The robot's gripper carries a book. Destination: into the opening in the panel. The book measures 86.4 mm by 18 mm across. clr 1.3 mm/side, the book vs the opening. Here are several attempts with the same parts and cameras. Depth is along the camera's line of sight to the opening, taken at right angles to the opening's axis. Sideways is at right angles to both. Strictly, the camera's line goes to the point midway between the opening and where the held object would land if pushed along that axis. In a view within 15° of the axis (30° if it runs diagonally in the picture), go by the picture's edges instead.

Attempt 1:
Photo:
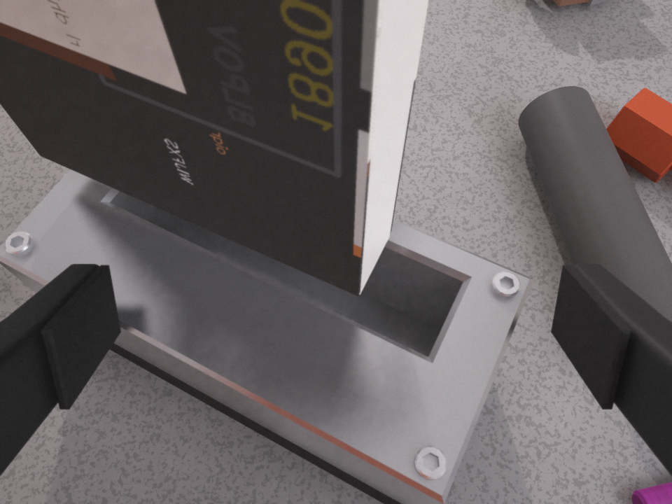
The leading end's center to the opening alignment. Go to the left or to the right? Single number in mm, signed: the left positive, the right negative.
-12.5

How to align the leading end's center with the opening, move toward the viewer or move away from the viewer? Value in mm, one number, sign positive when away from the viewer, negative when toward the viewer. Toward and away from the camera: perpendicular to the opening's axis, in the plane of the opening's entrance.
-12.3
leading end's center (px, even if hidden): (209, 194)
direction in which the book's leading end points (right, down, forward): [0.01, 0.46, 0.89]

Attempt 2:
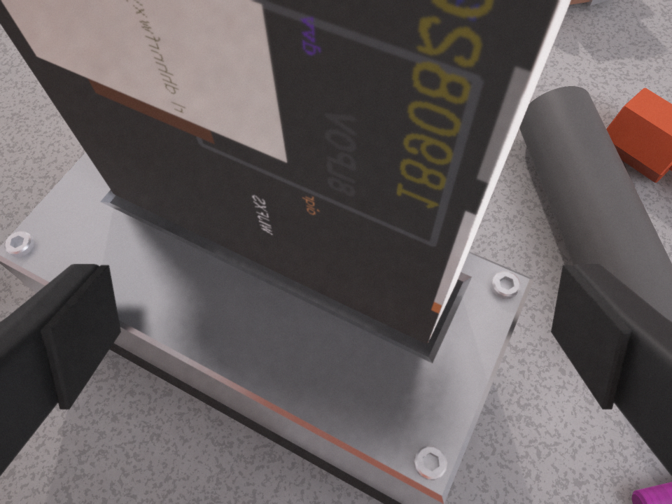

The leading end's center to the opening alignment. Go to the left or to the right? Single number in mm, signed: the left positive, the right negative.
+0.1

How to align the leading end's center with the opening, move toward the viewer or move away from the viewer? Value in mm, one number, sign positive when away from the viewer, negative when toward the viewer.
-0.2
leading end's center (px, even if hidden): (278, 236)
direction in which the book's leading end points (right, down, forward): [0.02, 0.47, 0.88]

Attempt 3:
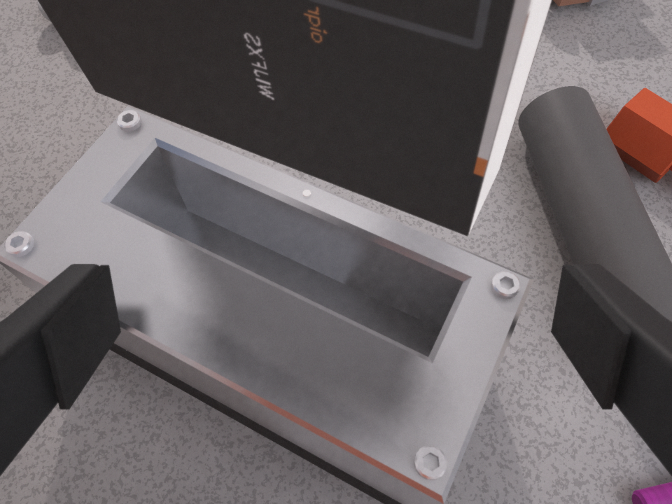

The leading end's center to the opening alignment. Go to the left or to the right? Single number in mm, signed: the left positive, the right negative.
+6.1

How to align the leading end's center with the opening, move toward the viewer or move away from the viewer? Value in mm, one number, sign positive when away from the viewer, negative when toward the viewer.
-8.9
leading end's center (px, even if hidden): (285, 127)
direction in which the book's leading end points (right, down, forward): [0.07, 0.46, 0.88]

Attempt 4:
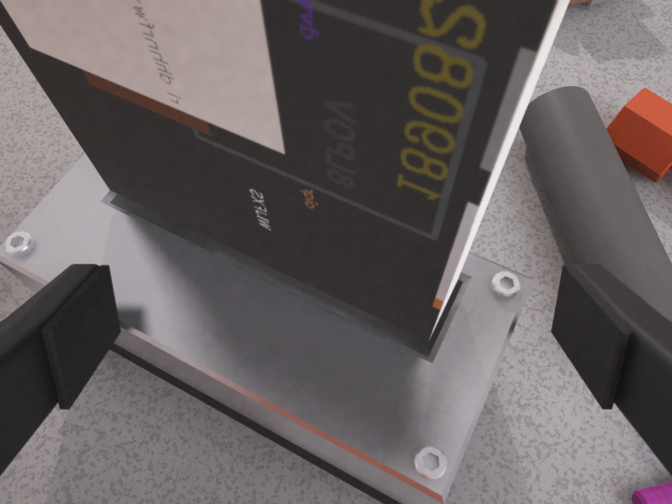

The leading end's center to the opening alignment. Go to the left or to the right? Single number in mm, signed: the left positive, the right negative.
0.0

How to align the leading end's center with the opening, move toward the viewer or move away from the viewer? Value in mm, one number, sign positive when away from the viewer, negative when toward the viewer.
0.0
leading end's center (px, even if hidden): (276, 232)
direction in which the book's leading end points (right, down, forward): [0.02, 0.47, 0.88]

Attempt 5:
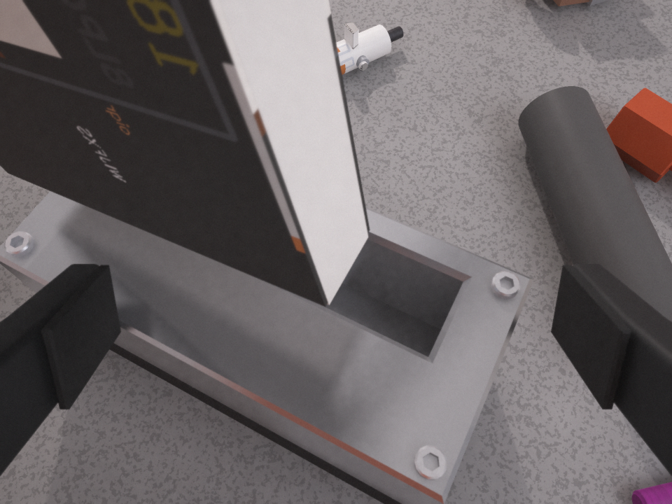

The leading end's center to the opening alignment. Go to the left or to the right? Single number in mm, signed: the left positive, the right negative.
-19.6
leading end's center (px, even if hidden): (172, 201)
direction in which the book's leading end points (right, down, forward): [0.15, 0.53, 0.84]

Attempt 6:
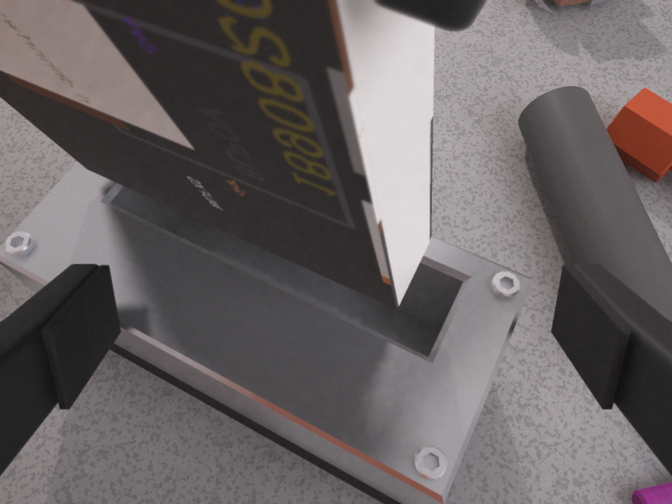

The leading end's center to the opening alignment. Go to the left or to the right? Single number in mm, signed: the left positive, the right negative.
-4.9

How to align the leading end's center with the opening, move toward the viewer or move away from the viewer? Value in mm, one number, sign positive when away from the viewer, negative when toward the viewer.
-7.3
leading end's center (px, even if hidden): (247, 202)
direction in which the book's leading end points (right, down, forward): [0.15, 0.33, 0.93]

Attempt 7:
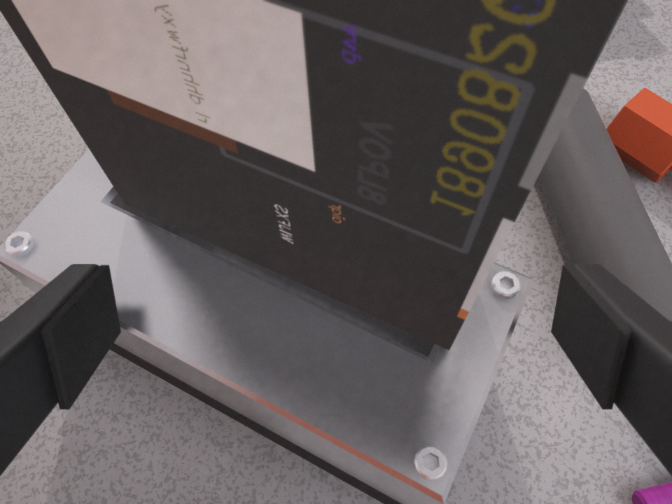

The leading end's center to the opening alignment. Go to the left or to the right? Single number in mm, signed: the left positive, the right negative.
+3.5

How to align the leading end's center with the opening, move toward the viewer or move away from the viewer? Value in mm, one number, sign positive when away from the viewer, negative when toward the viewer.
+2.9
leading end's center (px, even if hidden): (293, 243)
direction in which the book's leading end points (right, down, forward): [0.02, 0.47, 0.88]
